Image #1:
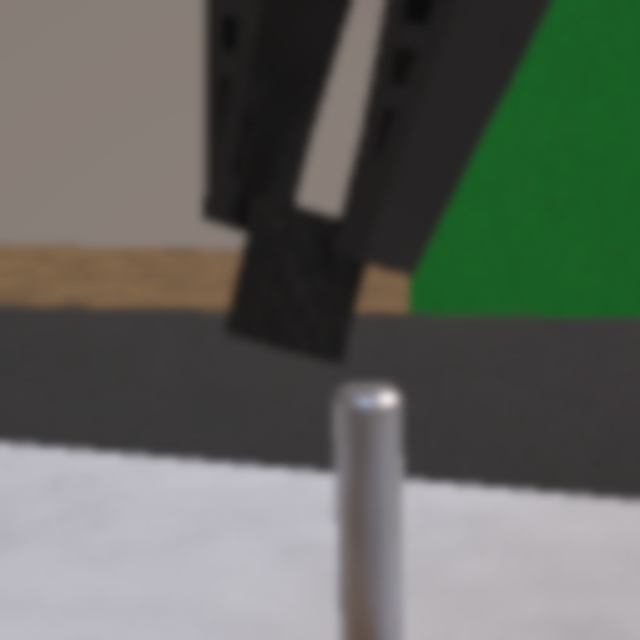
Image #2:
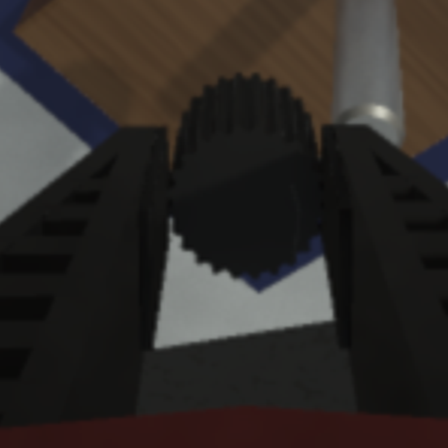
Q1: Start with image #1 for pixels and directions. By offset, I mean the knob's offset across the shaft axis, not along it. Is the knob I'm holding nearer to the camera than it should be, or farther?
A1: It's farther than it should be.
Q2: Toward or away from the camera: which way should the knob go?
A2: Toward the camera
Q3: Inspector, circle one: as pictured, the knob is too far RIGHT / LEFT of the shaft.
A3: Left
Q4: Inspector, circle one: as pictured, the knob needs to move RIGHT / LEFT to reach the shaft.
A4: Right
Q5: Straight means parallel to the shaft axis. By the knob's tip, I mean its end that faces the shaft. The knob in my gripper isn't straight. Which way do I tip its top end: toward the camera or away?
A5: Toward the camera.
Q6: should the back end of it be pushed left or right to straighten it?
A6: left
